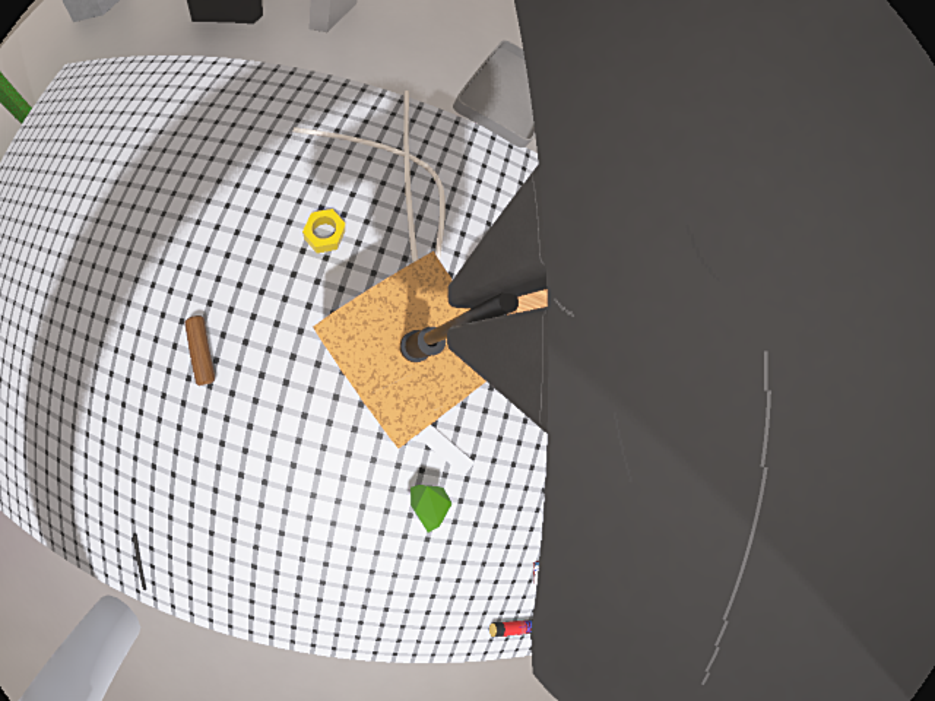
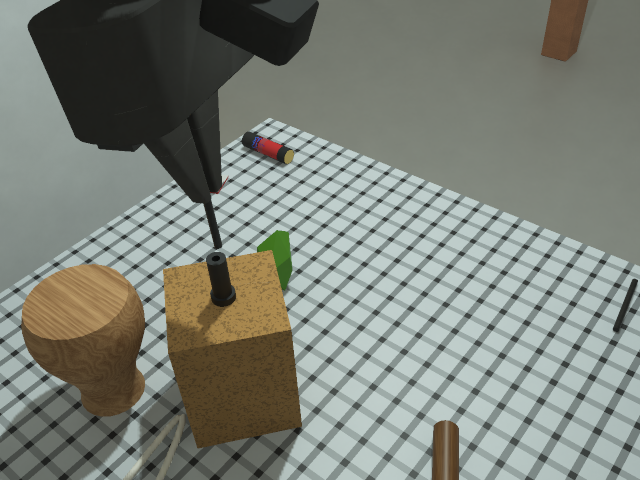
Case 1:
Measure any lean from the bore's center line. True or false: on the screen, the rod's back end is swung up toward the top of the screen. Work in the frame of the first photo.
True

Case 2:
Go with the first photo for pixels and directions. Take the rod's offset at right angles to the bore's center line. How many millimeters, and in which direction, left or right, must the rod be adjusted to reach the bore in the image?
3.8 mm, right

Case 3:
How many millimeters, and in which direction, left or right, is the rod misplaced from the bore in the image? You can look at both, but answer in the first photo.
3.8 mm, left

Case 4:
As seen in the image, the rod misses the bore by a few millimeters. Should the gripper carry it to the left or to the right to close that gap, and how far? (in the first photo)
To the right, 3.8 mm
